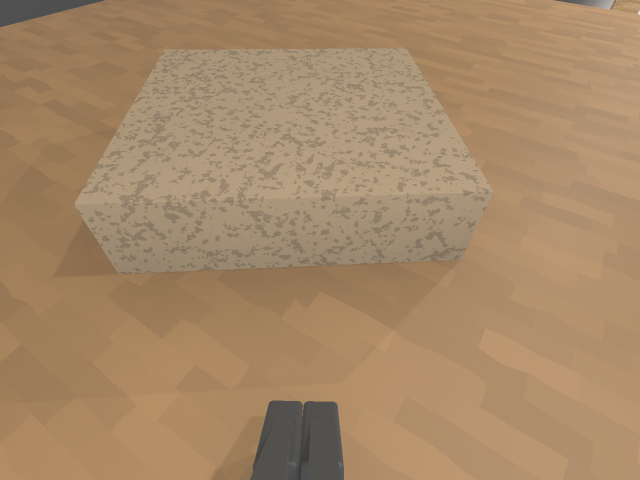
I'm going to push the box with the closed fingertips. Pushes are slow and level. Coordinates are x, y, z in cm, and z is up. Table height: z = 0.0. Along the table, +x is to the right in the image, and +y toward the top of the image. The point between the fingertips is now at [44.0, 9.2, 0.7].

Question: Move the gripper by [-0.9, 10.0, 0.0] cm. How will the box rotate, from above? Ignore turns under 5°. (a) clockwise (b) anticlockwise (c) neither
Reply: c
